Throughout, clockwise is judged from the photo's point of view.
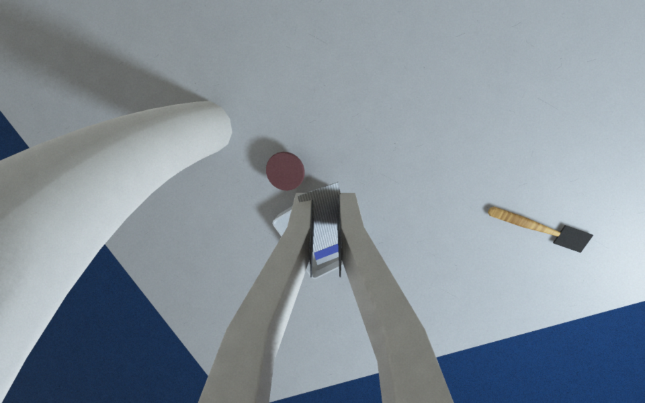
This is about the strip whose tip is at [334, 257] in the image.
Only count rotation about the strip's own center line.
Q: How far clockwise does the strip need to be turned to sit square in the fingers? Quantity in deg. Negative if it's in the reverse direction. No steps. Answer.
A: 19
